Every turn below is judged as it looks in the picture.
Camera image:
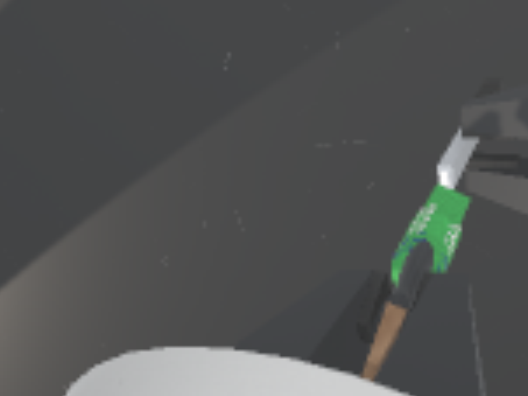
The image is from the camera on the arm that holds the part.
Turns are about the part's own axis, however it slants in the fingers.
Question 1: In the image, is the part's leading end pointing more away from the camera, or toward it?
Away
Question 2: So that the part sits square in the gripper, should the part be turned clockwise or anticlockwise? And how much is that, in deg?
Anticlockwise, 25 degrees
